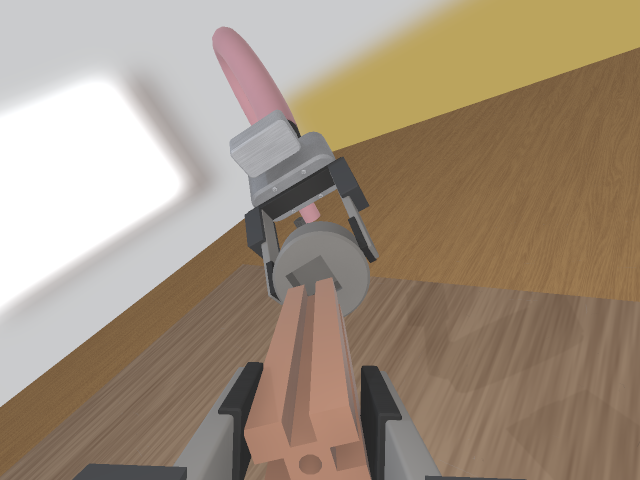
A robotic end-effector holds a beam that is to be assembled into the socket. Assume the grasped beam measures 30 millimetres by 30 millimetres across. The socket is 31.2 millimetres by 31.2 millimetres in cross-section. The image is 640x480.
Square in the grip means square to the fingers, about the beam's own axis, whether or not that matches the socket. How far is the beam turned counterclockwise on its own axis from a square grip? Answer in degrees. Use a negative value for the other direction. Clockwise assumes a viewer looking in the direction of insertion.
17
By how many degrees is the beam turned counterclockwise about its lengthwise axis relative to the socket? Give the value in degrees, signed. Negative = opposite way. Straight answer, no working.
-17
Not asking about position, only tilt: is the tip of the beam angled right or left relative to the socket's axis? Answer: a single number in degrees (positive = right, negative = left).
0
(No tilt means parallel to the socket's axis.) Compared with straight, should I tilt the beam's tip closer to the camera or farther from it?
Closer to the camera.
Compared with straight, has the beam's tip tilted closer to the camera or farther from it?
Farther from the camera.
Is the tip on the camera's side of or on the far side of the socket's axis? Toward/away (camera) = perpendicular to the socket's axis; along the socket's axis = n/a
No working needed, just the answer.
Far side
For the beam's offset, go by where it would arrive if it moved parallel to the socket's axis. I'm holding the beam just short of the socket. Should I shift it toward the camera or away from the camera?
I should shift it toward the camera.
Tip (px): (316, 304)
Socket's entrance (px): (314, 282)
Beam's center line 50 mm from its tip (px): (314, 340)
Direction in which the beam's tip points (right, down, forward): [0.02, -0.17, 0.99]
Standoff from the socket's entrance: 28.7 mm
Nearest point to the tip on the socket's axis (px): (312, 299)
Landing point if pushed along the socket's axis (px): (317, 286)
